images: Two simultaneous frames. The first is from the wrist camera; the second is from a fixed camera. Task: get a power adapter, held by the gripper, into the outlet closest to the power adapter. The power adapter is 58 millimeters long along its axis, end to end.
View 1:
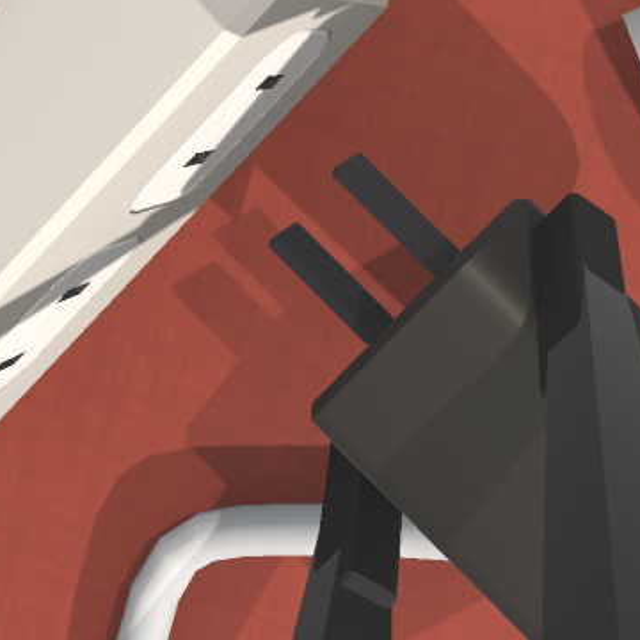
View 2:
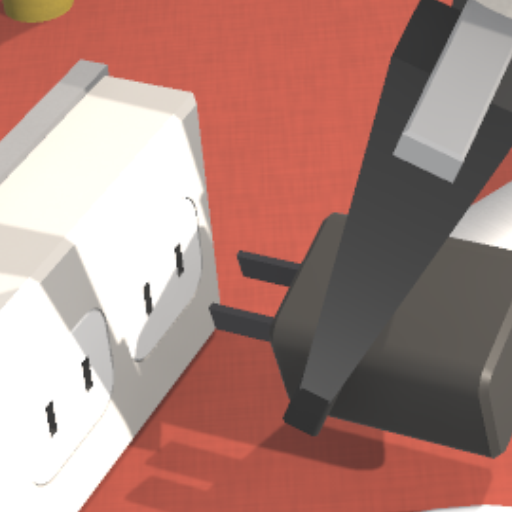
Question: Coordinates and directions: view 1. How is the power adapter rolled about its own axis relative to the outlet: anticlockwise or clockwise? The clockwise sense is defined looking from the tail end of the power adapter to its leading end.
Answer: anticlockwise

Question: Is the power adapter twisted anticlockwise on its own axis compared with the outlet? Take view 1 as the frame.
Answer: yes

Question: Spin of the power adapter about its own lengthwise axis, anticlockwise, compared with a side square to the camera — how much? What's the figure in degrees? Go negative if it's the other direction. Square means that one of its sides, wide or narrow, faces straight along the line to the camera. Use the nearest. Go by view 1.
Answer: 29

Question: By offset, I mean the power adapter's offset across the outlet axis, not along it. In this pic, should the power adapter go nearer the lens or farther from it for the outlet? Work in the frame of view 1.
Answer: Farther

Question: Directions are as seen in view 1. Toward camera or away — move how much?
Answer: 1 mm away from the camera.
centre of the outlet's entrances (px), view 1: [234, 120]
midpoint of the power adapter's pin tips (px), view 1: [312, 197]
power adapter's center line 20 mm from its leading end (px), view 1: [432, 317]
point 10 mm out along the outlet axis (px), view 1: [293, 179]
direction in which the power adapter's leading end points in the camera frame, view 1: [-0.71, -0.70, 0.06]
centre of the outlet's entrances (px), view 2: [163, 279]
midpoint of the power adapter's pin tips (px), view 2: [226, 289]
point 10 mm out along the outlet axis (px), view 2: [210, 290]
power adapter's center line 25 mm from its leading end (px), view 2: [348, 317]
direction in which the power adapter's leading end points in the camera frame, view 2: [-0.90, -0.18, 0.40]
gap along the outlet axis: 13 mm
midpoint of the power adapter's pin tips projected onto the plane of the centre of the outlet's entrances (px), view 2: [164, 274]
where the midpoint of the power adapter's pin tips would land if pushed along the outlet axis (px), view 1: [233, 118]
